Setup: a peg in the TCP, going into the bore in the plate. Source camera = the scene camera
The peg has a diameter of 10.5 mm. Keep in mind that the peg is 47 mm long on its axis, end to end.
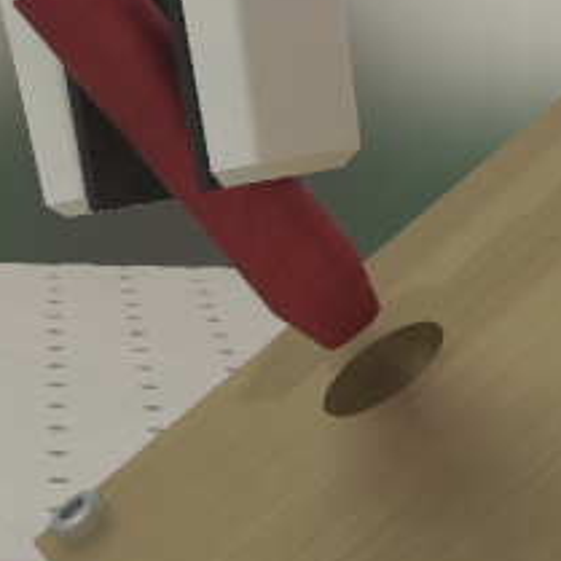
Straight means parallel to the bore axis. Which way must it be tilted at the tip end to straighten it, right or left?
left
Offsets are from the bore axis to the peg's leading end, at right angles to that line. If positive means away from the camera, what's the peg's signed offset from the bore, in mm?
+8 mm
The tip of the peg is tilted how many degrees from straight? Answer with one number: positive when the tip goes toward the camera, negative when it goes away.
+7°
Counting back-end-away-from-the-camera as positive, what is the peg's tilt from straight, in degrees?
7 degrees
